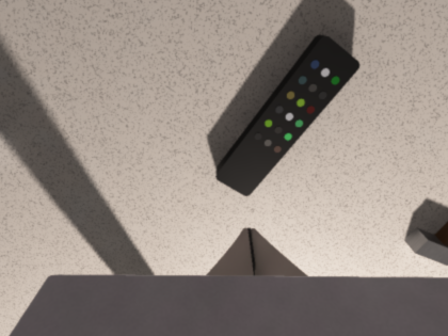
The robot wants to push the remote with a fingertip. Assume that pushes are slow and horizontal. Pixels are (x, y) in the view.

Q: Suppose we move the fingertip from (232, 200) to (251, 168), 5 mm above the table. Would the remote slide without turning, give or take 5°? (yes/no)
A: yes
